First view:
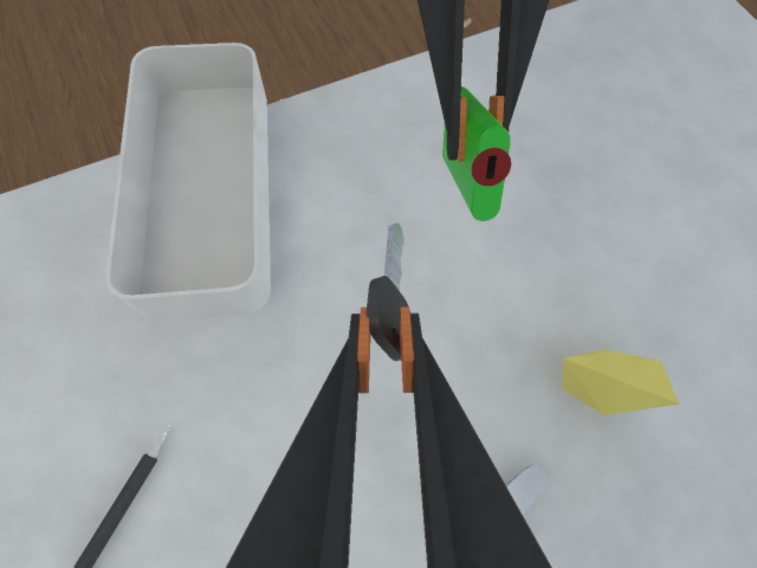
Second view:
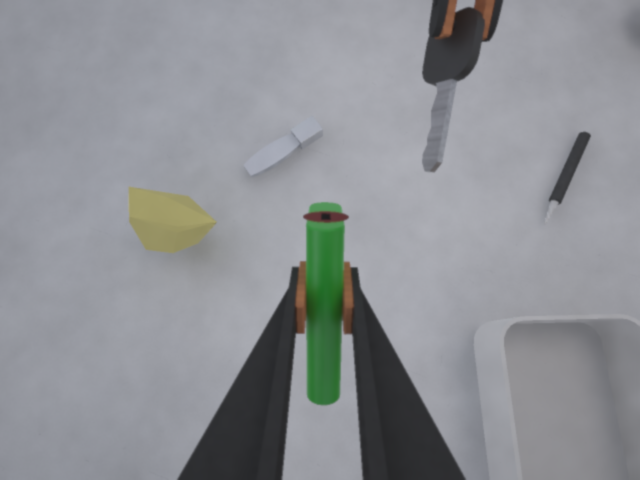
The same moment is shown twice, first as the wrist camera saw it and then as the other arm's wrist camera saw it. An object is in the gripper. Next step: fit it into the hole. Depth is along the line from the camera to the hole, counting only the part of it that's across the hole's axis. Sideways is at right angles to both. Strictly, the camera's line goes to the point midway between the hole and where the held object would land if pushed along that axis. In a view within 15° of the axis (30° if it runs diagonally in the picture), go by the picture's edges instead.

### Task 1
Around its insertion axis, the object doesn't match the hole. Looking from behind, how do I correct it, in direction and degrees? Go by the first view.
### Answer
Clockwise by 28°
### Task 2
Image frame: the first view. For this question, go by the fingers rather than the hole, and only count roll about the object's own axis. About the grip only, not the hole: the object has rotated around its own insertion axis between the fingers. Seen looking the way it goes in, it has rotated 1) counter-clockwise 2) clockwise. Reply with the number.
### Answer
1
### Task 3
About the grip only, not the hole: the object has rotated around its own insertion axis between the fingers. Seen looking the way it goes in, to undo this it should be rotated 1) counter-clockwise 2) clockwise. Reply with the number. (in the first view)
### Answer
2
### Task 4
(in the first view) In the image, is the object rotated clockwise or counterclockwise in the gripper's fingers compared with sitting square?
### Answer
counterclockwise
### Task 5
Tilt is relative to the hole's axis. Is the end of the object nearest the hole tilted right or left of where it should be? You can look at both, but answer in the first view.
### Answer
right
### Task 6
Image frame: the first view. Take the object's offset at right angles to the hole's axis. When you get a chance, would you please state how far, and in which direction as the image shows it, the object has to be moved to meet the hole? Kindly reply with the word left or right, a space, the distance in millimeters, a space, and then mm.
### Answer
right 34.9 mm
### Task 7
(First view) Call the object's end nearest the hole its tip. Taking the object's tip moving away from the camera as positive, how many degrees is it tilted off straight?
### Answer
-8°
